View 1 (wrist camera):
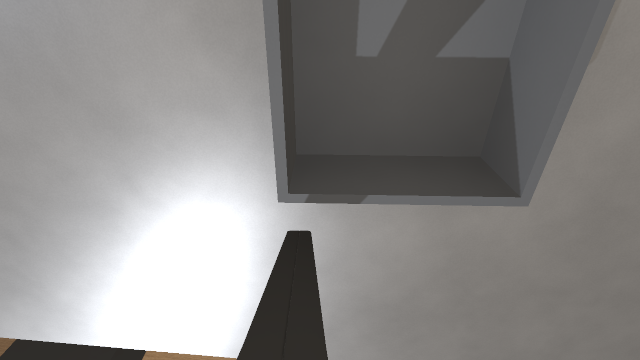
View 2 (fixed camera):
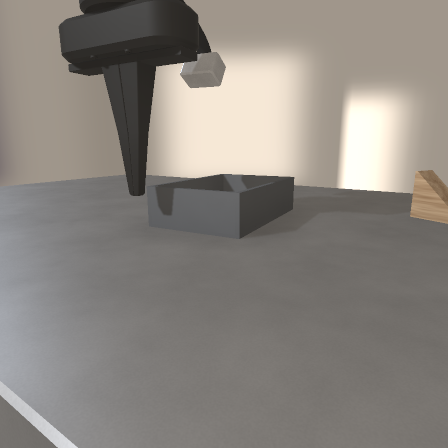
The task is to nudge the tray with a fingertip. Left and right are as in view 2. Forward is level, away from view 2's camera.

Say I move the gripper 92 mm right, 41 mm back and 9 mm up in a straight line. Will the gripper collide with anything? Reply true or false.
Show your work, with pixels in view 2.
Path of the gripper's tip: (137, 195) to (251, 190)
Height above the table: 32 mm to 41 mm
Nothing is in the way.
Answer: false
